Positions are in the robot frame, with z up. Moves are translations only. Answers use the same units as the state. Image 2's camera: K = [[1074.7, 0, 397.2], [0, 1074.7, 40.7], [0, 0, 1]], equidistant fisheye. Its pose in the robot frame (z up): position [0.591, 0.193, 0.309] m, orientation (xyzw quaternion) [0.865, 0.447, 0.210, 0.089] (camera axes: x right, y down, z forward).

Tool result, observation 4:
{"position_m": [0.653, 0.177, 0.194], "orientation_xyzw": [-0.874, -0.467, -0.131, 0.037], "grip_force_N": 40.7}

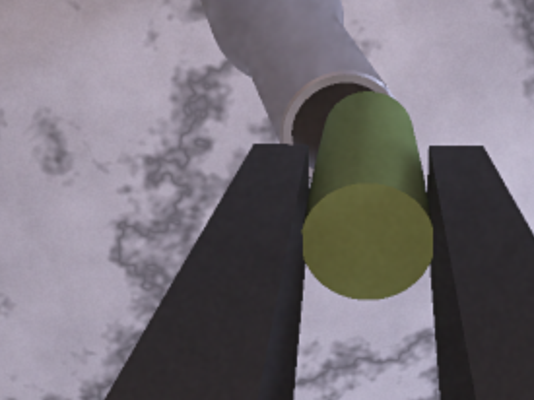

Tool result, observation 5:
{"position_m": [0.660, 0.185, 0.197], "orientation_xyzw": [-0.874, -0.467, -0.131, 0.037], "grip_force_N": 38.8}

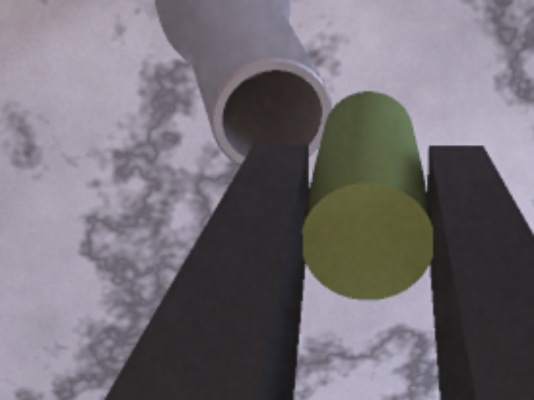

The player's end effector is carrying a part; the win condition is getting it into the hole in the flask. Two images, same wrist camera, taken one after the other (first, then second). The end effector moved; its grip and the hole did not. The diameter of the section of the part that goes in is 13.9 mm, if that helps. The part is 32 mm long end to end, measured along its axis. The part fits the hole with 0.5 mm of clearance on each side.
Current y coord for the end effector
0.185

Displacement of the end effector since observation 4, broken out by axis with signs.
[0.007, 0.008, 0.003]
